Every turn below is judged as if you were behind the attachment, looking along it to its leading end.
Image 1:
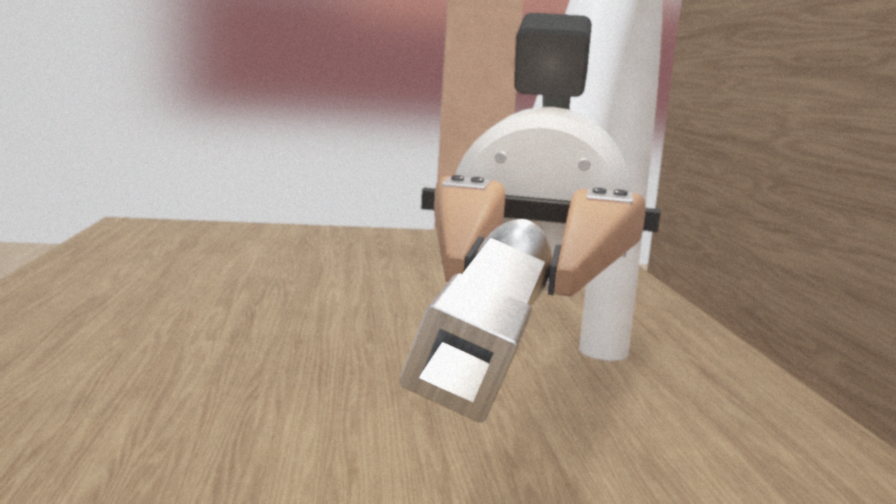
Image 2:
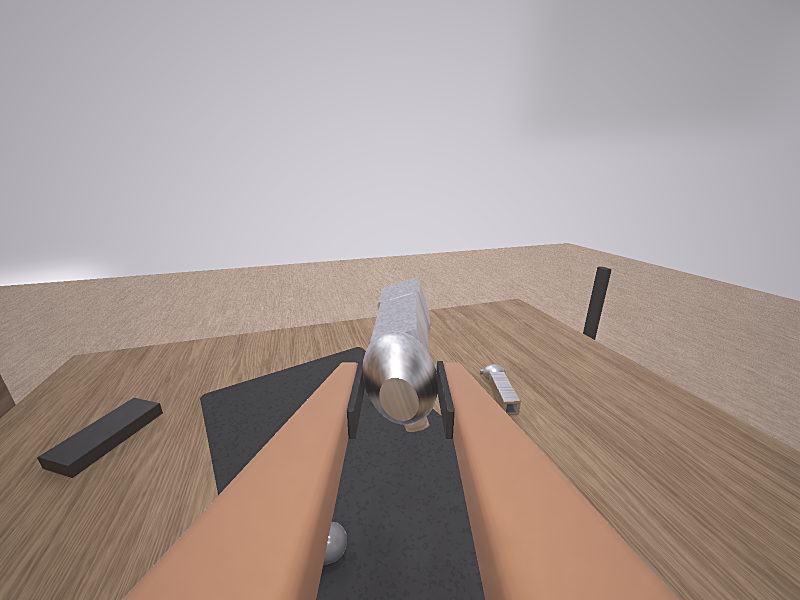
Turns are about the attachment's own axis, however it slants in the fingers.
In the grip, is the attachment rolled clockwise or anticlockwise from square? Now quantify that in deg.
Anticlockwise, 18°
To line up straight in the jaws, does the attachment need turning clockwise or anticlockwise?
Clockwise
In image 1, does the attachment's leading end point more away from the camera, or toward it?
Toward
